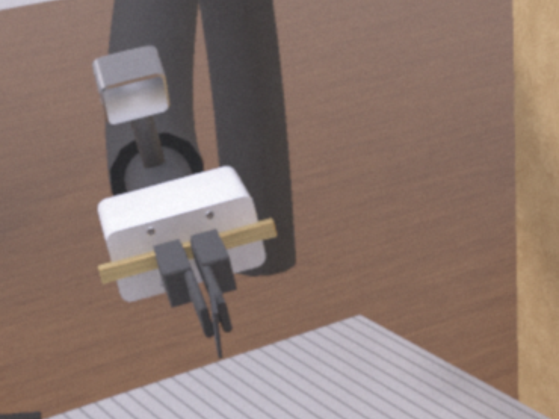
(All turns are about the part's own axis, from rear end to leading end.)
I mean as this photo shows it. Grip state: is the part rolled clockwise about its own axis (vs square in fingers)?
Yes
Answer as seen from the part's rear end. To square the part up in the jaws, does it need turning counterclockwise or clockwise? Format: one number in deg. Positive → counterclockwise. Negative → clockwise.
-7
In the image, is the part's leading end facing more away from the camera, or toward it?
Toward
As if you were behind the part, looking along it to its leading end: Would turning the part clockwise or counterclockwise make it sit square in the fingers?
Clockwise
